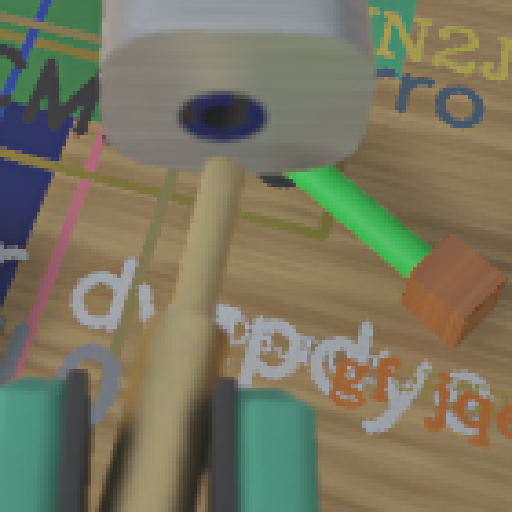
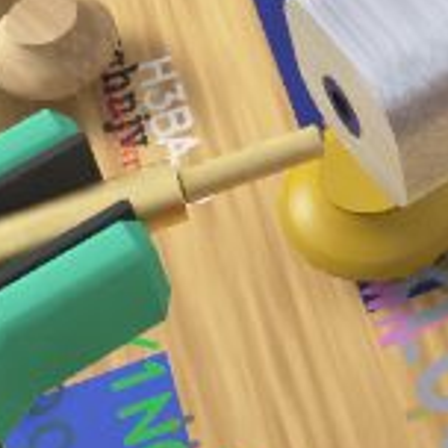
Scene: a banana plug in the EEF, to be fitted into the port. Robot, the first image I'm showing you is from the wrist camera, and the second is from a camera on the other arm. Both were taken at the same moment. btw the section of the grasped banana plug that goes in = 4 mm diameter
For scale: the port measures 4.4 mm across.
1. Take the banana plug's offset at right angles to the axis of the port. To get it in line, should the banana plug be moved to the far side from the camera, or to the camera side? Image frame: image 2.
To the camera side, 2.2 mm.
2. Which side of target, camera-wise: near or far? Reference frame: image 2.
Far.
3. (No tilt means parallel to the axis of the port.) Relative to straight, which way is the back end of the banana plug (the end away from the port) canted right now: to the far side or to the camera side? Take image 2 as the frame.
Far side
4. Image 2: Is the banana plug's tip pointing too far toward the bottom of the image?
Yes
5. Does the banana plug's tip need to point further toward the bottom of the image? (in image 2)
No
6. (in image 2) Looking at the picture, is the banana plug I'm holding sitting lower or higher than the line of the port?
lower
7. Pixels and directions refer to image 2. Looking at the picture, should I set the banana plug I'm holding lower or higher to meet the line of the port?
higher
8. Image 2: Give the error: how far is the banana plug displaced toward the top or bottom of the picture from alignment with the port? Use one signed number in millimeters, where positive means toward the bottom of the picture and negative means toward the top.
+2.3 mm
